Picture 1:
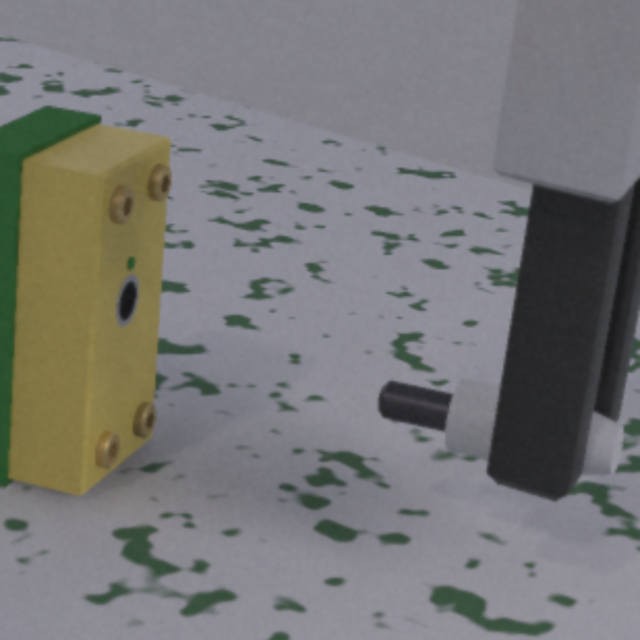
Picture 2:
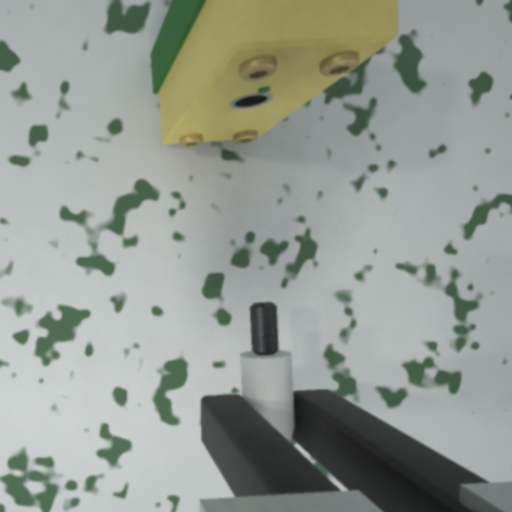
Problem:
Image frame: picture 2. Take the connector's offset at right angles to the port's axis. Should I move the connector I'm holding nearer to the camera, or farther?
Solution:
I should move it nearer.
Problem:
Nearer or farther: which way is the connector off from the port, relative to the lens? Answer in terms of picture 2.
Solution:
Farther
